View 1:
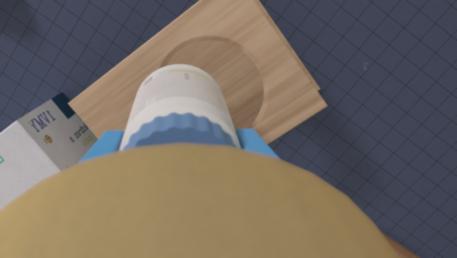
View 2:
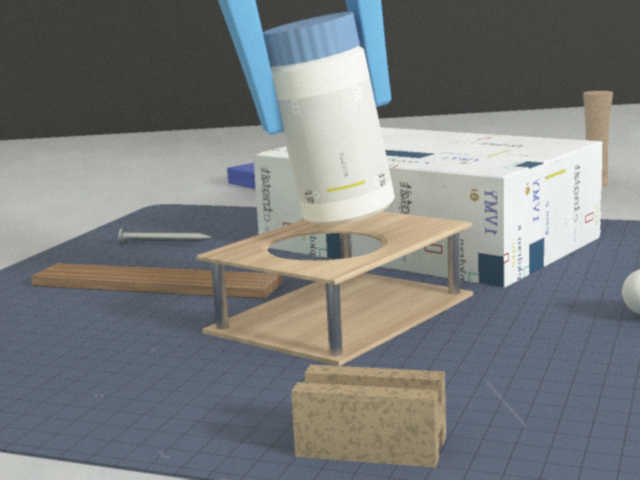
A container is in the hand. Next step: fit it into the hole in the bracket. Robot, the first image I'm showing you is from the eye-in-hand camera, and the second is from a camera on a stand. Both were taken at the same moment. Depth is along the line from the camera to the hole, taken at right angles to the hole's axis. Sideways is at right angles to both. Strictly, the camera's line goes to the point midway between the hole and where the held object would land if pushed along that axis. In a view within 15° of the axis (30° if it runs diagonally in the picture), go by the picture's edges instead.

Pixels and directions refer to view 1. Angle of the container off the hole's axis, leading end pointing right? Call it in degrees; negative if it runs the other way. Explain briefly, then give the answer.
Leading end at (180, 107)
30 mm back along its center line: (180, 132)
If it were straight, that would be at (165, 131)
The difference has a component of 13.8 px right
At about 2.88 px/mm, that's 13.8 / 2.88 = 4.8 mm
Its back end leans asin(4.8 / 30) = 9° that way, so its leading end points left
Answer: -9
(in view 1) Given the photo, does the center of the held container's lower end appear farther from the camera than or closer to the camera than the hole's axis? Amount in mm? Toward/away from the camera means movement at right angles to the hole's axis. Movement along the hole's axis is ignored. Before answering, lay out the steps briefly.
View 1: leading end at (180, 107), hole at (210, 93)
View 2: leading end at (349, 210), hole at (324, 243)
Let g be the gap along the axis, d the offset away from view 1's camera, and s the offset to the right in view 1
s ≈ -8.7 mm
In view 1 it looks 10.1 mm out along the axis: 0.28 g + 0.96 d + 0.08 s = 10.1
In view 2 it looks 12.2 mm out along the axis: 0.97 g + 0.25 d + 0.06 s = 12.2
Solving: g = 11.0 mm, d = 8.0 mm
Answer: farther, 8.0 mm
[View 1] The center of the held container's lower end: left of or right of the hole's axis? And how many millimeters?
left, 8.7 mm
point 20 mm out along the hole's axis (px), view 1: (205, 106)
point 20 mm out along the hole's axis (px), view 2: (322, 192)
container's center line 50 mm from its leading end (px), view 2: (321, 85)
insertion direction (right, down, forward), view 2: [0.05, 0.97, 0.25]
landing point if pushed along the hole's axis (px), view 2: (350, 238)
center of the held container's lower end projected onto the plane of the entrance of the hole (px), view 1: (184, 99)
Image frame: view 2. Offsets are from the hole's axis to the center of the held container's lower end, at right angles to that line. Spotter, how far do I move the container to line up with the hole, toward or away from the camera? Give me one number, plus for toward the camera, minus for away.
+6.0 mm
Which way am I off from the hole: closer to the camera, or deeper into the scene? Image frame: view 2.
Deeper into the scene.
